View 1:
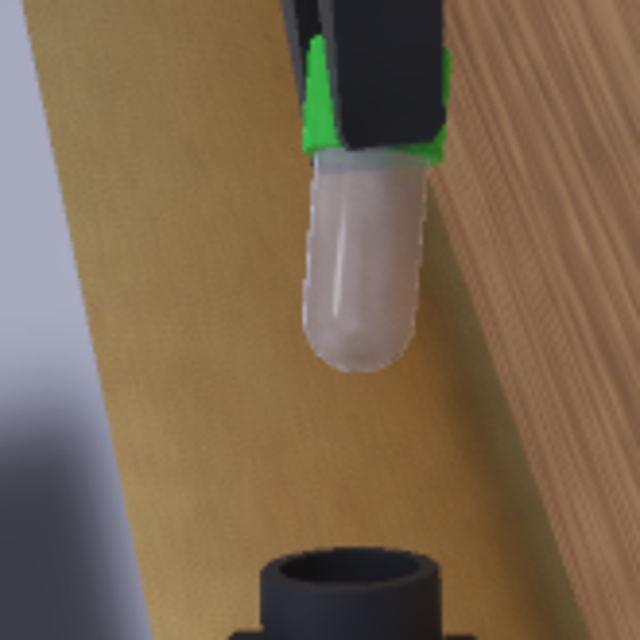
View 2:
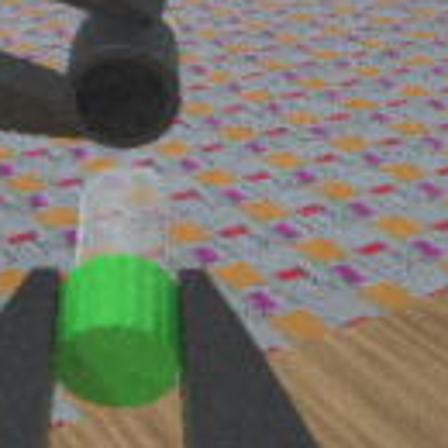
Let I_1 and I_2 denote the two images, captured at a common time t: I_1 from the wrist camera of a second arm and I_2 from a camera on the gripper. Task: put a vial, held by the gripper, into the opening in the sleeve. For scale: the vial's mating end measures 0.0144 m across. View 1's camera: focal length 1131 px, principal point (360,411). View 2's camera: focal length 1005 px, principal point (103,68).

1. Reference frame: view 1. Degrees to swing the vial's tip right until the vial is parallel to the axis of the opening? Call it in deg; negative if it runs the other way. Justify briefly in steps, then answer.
Tip at (354,371)
20 mm back along its center line: (367,214)
If it were straight, that would be at (350,213)
The difference has a component of 16.9 px right
At about 7.91 px/mm, that's 16.9 / 7.91 = 2.1 mm
Its tail end leans asin(2.1 / 20) = 6° that way, so its tip points left
Final answer: 6
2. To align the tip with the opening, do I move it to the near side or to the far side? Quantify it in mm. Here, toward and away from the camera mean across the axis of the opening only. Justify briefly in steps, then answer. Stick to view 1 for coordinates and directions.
View 1: tip at (354,371), opening at (350,566)
View 2: tip at (125,178), opening at (121,99)
Let g be the gap along the axis, d the offset away from view 1's camera, and s the offset to the right in view 1
s ≈ 1.2 mm
In view 1 it looks 24.7 mm out along the axis: 0.97 g + 0.24 d = 24.7
In view 2 it looks 1.8 mm across the axis (right is positive): 0.99 d - 0.11 s = 1.8
Solving: g = 25.0 mm, d = 2.0 mm
Final answer: Near side, 2.0 mm
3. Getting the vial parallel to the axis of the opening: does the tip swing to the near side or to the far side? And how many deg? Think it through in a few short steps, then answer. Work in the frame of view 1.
If it were straight, the vial would be seen about 86° from end-on
It's seen about 88° from end-on
Its tail end leans 88 - 86 = 2° to the far side, so its tip points to the near side
Final answer: Far side, 2°
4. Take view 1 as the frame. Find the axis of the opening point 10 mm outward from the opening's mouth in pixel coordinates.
(348,489)
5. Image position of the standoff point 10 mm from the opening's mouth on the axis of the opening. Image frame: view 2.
(119,126)
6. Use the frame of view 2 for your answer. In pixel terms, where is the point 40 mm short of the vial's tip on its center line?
(116,365)
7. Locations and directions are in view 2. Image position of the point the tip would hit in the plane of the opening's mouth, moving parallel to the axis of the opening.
(130,106)
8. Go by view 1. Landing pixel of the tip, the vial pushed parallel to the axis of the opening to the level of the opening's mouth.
(359,562)
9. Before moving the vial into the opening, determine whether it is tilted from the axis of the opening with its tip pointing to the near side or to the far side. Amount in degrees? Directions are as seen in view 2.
Near side, 6°
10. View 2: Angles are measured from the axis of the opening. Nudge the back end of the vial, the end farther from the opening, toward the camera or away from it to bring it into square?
Toward the camera
